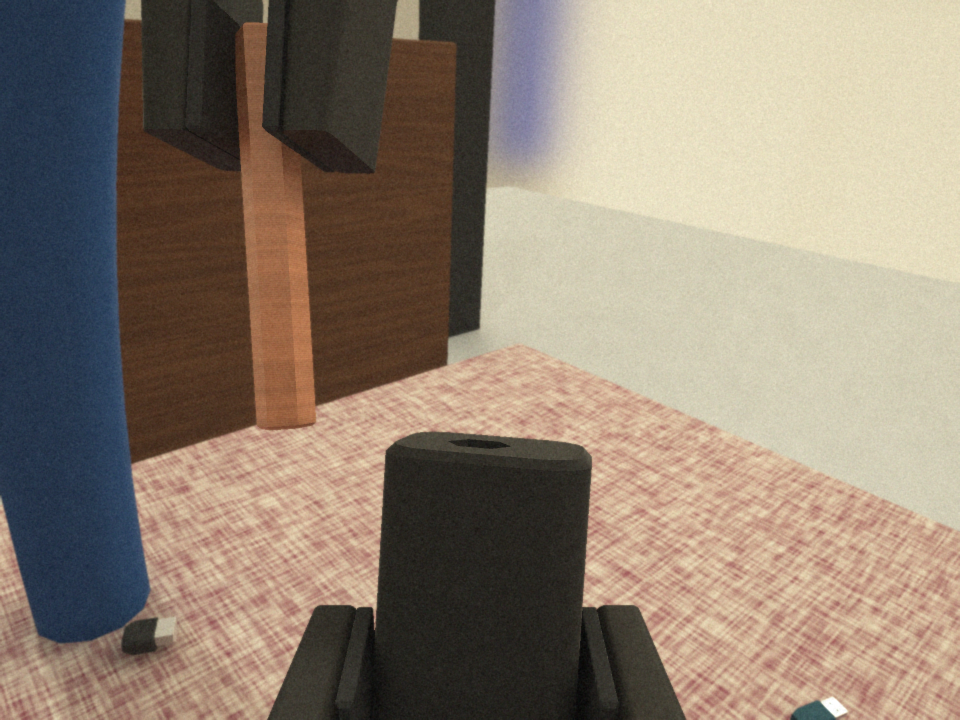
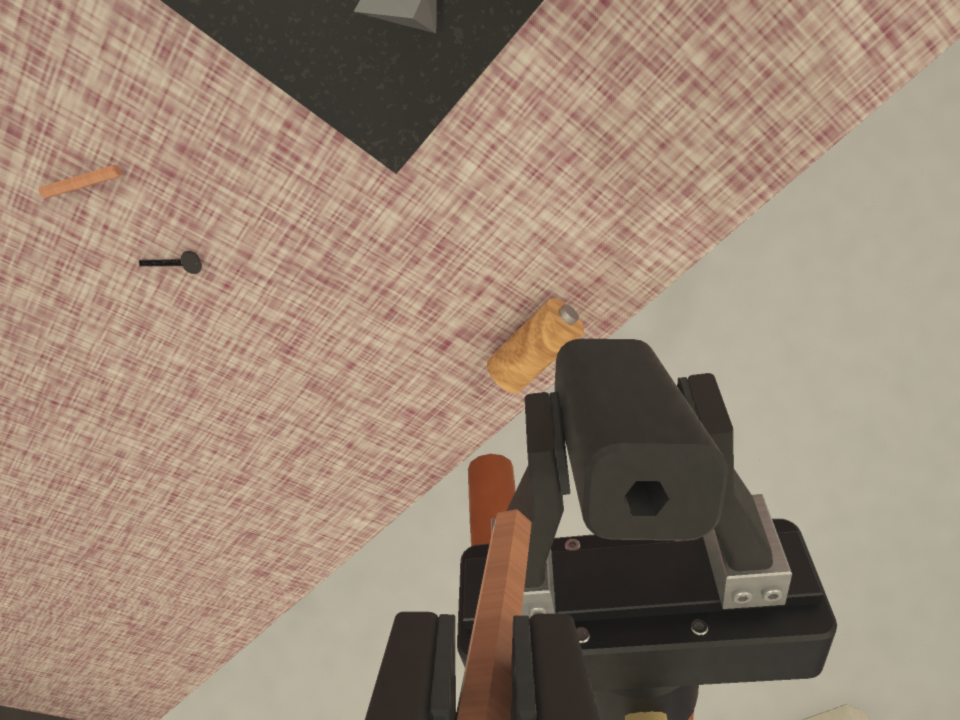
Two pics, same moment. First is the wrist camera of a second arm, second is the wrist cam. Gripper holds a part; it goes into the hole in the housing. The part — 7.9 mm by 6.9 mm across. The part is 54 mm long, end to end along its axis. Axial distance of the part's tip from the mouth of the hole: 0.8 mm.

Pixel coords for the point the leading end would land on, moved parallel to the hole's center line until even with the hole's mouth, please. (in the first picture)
[286, 433]

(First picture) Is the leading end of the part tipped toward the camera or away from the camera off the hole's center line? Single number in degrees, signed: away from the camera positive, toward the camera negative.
-1.8

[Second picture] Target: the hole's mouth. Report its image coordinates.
[645, 498]

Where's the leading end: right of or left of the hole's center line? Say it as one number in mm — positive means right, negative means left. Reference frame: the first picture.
-26.4

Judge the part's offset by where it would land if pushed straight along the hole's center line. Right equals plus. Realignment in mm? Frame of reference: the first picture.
26.4 mm

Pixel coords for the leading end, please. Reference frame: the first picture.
[286, 427]

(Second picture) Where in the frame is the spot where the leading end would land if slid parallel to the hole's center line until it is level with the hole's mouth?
[512, 521]

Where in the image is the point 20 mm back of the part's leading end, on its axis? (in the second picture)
[501, 591]

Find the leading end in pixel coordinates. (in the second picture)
[512, 524]

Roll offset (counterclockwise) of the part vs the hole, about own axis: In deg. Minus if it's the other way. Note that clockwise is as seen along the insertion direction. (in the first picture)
17.2

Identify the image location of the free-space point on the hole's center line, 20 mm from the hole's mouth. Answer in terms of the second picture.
[671, 563]

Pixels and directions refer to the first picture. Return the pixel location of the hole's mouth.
[479, 443]

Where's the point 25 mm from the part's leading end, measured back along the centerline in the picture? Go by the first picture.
[275, 245]
